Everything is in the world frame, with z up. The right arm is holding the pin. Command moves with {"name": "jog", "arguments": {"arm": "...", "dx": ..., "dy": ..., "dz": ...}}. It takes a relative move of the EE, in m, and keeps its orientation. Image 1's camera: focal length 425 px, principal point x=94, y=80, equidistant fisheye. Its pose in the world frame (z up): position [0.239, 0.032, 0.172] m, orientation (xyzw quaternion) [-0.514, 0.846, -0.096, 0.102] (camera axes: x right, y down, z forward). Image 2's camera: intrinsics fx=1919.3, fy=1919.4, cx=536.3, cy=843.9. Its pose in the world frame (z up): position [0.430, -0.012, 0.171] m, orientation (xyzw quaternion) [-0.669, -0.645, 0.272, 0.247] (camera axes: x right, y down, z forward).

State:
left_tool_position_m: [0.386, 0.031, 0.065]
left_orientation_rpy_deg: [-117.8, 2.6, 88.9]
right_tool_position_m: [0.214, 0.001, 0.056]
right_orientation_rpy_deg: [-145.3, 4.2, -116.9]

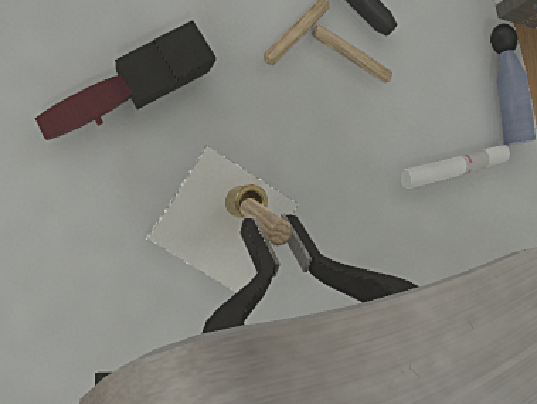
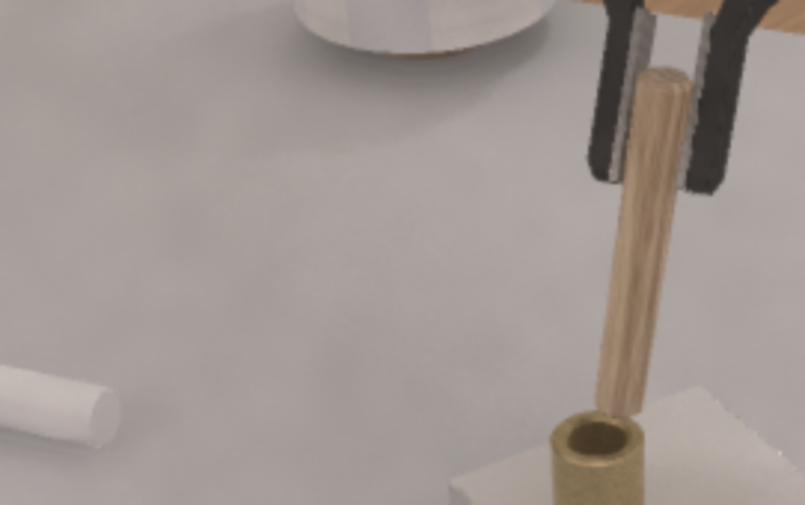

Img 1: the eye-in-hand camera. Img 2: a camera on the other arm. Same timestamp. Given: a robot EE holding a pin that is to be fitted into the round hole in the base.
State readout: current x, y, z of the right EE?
[0.214, 0.001, 0.056]
